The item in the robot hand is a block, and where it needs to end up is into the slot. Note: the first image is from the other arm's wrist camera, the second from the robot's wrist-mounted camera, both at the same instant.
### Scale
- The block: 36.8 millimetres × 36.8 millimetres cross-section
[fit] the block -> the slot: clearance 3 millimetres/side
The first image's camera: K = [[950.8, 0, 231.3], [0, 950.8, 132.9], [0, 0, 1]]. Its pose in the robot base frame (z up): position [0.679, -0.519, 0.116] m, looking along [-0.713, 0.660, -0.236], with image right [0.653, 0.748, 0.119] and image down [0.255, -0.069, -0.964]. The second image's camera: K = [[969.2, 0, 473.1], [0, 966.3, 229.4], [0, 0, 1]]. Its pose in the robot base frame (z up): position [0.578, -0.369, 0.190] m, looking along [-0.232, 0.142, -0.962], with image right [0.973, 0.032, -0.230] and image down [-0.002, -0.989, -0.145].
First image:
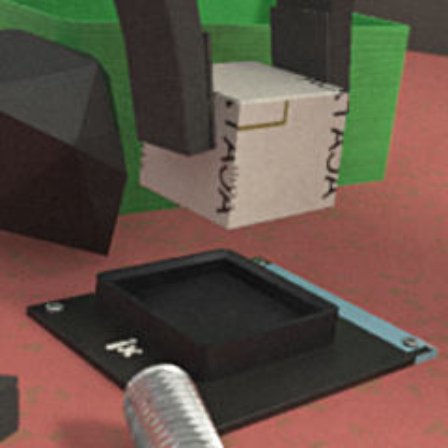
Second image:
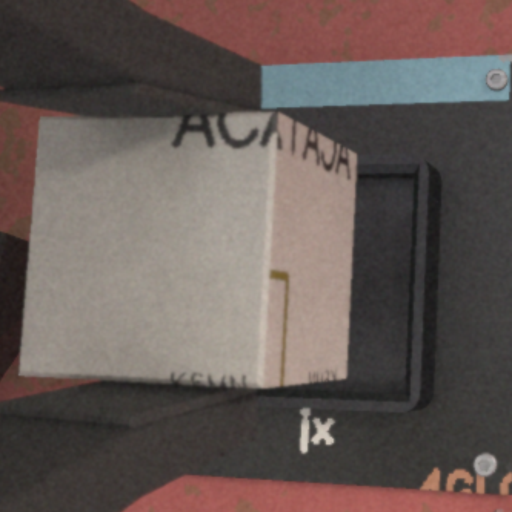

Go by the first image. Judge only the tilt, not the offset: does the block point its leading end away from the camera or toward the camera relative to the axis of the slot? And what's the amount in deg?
1.7 deg away
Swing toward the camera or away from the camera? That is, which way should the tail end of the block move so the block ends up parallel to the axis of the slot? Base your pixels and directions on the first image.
Away
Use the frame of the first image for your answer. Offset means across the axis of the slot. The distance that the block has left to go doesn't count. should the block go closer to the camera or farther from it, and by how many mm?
farther from the camera, 2 mm
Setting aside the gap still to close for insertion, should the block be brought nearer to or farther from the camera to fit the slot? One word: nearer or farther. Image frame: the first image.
farther
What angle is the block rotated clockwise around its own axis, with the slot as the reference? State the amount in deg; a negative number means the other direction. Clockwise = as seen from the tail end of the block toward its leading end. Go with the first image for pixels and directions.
+0.6
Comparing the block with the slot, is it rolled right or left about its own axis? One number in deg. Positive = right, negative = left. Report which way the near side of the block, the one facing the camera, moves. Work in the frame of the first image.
-0.6
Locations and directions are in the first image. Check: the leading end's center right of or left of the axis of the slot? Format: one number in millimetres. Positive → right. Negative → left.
+2
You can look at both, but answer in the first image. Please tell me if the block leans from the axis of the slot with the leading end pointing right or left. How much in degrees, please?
1.4 deg right
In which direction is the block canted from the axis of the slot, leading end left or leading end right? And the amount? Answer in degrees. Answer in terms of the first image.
1.4 deg right
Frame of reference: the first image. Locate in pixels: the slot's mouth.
(217, 291)
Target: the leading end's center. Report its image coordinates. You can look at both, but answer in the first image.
(236, 196)
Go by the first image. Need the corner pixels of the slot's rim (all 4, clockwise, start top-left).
(108, 276), (225, 252), (327, 306), (207, 339)
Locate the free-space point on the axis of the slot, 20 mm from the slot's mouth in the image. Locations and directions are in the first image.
(226, 222)
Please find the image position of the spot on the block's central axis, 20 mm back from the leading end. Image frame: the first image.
(243, 124)
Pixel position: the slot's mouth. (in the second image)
(302, 279)
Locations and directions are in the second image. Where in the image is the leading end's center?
(249, 263)
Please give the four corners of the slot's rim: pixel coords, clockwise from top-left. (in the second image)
(211, 174), (411, 171), (402, 393), (196, 385)
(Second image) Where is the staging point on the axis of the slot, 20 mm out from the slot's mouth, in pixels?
(257, 268)
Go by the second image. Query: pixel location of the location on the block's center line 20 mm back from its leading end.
(188, 253)
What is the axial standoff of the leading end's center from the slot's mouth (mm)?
28
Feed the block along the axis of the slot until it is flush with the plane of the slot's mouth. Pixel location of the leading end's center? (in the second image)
(314, 279)
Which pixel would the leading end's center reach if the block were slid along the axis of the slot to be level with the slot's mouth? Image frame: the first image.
(223, 294)
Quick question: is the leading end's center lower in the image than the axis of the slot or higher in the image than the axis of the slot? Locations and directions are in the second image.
Higher
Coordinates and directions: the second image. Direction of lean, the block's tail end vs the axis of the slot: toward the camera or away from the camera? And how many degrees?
0.8 deg toward
